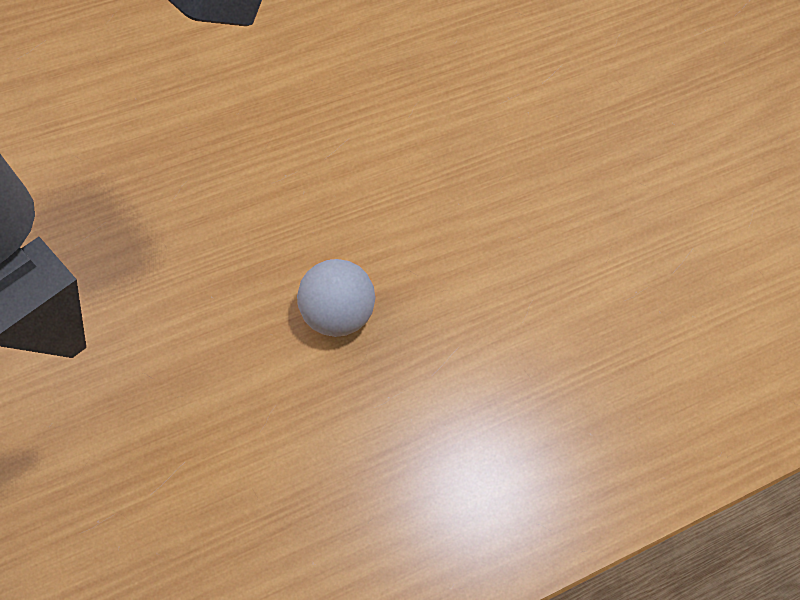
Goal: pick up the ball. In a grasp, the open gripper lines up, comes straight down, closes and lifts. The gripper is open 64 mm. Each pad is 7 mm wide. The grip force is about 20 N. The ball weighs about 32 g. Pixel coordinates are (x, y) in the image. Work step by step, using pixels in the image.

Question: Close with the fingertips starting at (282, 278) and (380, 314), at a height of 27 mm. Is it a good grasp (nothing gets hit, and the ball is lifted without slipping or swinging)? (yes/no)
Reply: Way in: clear.
The fingers overlap it by 20 mm from their tips.
Width at the pads: 45 mm
Once gripped, the pads press on it about 10° from head-on.
Weight: about 32 g
Center of mass: (336, 297), 2 mm horizontally from the middle of where it's gripped
The pads can hold that.
Answer: yes
